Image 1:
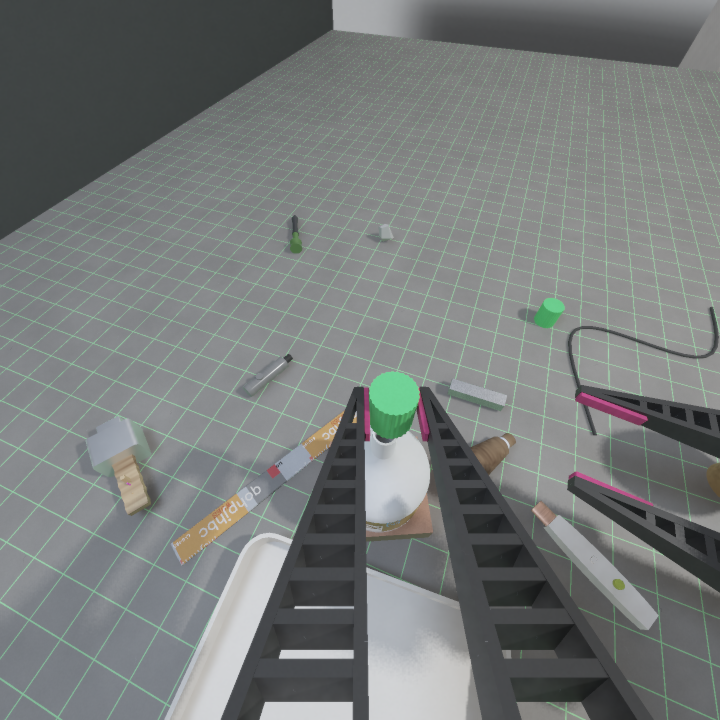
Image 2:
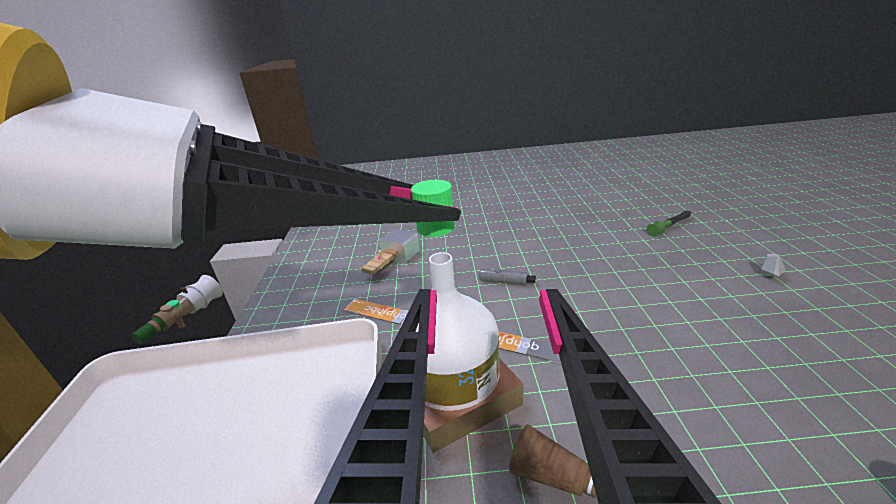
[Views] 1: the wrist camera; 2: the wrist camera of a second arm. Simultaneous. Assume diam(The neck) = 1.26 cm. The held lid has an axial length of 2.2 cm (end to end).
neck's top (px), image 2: [440, 258]
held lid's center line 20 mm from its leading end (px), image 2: [431, 191]

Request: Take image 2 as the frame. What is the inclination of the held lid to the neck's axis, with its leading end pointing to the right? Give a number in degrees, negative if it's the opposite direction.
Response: 0.1
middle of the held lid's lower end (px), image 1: [390, 418]
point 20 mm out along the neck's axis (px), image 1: [387, 414]
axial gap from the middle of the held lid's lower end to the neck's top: 19.0 mm
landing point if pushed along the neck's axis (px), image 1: [387, 435]
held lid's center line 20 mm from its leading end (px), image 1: [393, 395]
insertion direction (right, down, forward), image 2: [0.08, 0.85, 0.51]
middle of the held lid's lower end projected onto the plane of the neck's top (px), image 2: [439, 259]
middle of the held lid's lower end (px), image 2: [435, 227]
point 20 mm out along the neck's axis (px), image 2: [437, 224]

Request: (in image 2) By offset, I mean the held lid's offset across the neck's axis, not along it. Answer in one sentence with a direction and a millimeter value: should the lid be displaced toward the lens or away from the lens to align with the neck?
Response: It should be displaced 1.4 mm away from the lens.

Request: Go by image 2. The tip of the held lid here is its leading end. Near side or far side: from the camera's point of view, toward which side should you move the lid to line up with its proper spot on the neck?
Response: Far side

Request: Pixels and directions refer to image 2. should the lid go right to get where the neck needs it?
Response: yes
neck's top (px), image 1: [385, 433]
